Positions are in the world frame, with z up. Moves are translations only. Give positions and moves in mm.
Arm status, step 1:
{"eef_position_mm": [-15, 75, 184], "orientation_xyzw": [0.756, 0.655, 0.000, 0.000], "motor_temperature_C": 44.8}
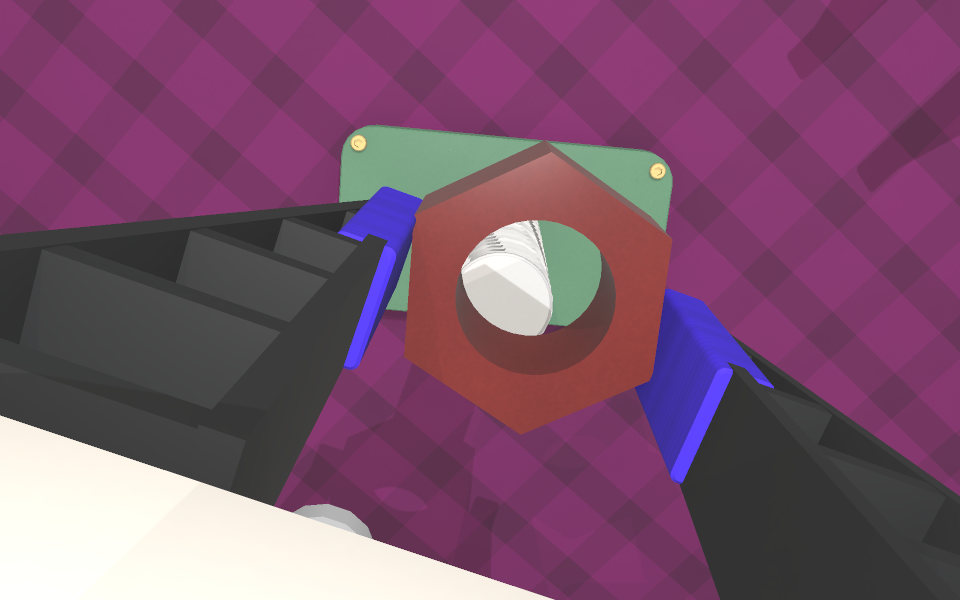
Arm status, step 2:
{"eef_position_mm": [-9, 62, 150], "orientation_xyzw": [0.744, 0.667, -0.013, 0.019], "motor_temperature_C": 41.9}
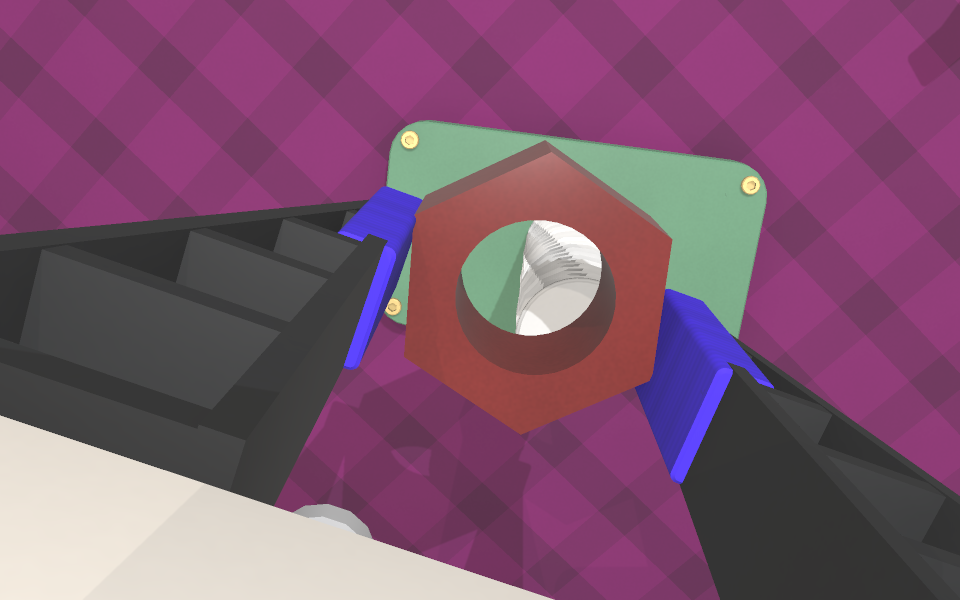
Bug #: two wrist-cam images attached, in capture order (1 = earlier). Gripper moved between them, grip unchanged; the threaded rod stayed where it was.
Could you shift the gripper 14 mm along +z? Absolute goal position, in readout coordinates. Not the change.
[-9, 62, 164]
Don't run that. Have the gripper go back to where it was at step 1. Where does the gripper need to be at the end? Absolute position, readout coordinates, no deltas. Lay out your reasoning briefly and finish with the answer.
Now at [-9, 62, 150]
Move by [-6, 13, 34]
x: -9 - 6 = -15
y: 62 + 13 = 75
z: 150 + 34 = 184
So: [-15, 75, 184]
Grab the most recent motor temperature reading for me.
41.9 C
